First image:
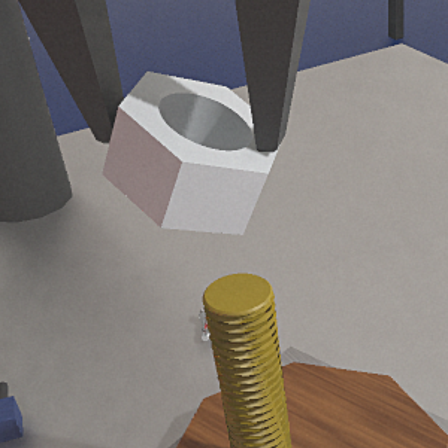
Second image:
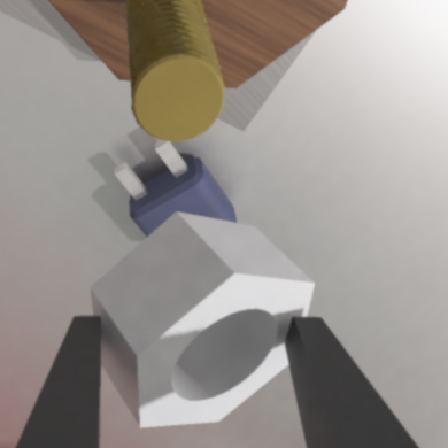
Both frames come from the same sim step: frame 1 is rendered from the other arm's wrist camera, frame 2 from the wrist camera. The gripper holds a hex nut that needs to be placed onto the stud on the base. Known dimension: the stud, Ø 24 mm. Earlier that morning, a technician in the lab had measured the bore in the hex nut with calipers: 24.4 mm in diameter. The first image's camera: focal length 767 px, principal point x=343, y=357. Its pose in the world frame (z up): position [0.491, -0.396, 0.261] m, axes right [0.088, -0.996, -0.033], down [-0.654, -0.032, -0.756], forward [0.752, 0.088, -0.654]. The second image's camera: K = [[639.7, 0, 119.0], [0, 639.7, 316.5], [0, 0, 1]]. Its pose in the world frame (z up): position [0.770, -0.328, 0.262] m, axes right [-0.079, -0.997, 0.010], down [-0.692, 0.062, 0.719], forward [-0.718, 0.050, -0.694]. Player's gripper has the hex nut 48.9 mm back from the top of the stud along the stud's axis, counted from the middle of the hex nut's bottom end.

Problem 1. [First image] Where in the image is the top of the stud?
x=237, y=291
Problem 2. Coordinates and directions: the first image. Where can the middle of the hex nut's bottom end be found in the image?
x=184, y=185
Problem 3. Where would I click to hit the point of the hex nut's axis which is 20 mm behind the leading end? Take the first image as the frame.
x=206, y=122
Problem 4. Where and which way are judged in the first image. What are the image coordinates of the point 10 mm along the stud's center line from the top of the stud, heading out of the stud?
x=233, y=266
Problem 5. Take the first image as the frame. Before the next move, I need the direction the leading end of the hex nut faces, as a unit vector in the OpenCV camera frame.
[-0.40, 0.66, 0.64]
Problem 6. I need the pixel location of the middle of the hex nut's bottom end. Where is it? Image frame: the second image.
x=174, y=293
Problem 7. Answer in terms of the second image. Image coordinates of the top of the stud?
x=178, y=102
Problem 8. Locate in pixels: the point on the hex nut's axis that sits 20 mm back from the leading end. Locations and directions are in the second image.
x=224, y=355
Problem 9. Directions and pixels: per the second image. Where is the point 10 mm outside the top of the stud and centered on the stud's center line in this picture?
x=181, y=122
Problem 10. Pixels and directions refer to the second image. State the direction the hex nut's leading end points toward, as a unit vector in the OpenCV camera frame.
[-0.44, -0.63, 0.64]
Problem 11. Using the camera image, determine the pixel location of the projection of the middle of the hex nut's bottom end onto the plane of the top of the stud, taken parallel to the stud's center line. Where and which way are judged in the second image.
x=161, y=167
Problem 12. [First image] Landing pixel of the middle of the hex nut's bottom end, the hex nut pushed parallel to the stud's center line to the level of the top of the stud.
x=211, y=326
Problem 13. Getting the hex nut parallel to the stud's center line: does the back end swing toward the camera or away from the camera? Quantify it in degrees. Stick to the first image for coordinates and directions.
Away, 9 deg
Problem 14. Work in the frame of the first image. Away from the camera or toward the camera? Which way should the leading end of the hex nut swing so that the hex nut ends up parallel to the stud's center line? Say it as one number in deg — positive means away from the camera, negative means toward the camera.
-9
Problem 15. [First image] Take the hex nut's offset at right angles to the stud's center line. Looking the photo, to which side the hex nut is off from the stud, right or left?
Left
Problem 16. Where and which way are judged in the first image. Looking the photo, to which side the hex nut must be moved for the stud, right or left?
Right
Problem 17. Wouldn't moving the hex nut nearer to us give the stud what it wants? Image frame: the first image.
No
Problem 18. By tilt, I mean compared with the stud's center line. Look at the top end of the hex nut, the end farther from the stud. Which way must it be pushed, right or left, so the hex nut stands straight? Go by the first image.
Left
